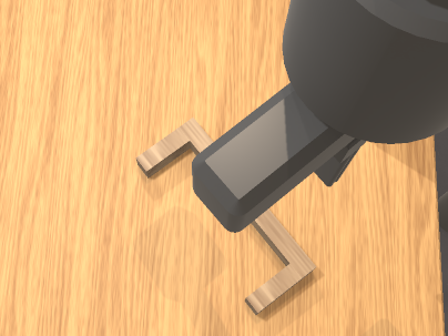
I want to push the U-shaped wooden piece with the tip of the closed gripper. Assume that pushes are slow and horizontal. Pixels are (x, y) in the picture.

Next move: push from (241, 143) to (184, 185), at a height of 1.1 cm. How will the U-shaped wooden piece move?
It slides, and turns counterclockwise by about 25° (seen from above).
